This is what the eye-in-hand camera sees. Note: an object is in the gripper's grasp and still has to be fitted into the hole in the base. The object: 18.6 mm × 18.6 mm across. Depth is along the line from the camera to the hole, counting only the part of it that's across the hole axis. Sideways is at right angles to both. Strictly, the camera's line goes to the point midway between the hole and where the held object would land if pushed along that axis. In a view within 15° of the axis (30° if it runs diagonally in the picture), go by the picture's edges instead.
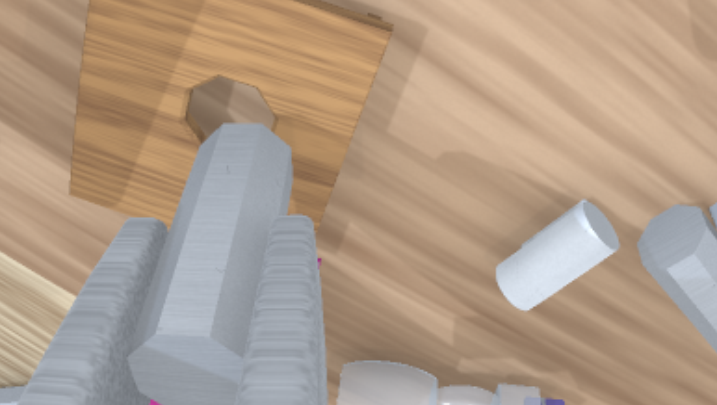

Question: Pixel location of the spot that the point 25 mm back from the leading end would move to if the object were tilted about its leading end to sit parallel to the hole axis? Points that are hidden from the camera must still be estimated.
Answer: (216,245)

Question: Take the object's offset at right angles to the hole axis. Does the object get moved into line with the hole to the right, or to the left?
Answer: left

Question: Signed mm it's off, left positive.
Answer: -7 mm

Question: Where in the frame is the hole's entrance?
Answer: (227,120)

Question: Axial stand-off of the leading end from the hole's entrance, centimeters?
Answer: 1.1 cm

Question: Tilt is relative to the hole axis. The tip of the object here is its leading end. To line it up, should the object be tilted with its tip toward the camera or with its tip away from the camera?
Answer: Tilt it 3° with its tip toward the camera.

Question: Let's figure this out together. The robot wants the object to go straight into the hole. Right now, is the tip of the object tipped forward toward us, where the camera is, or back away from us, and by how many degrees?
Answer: Back away from us, 3 degrees.

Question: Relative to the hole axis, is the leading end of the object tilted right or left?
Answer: Left

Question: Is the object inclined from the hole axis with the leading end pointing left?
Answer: Yes

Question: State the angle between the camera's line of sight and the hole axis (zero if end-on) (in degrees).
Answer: 36

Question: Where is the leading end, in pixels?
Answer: (246,162)

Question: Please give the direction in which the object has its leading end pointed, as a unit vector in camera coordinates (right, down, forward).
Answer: [-0.02, -0.52, 0.85]

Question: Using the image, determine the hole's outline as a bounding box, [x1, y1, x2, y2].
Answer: [184, 80, 272, 158]

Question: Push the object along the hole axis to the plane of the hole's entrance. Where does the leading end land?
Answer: (258,132)

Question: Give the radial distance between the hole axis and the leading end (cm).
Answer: 0.7
